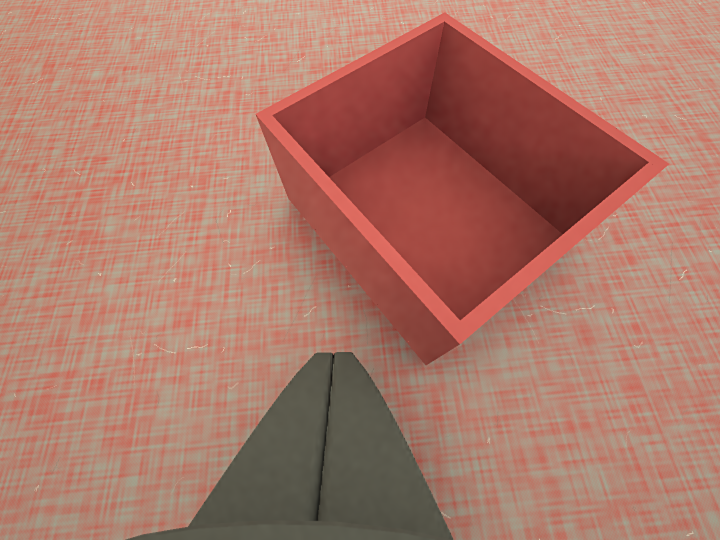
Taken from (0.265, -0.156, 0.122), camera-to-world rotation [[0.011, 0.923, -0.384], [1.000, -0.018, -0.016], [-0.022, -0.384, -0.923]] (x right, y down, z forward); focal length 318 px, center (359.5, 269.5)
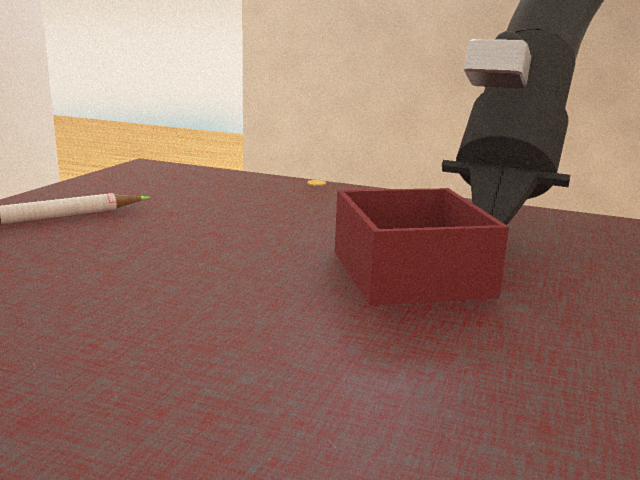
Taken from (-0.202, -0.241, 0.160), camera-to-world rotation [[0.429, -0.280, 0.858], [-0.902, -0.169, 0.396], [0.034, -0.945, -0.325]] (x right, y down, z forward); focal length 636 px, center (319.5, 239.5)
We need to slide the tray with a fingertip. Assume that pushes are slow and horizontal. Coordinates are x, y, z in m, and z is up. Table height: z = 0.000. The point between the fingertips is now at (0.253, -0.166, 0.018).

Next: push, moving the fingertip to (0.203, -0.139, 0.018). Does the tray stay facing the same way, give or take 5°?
Yes

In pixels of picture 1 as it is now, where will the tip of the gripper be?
(409, 222)

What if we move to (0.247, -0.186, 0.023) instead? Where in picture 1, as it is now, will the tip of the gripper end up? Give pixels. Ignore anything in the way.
(270, 342)
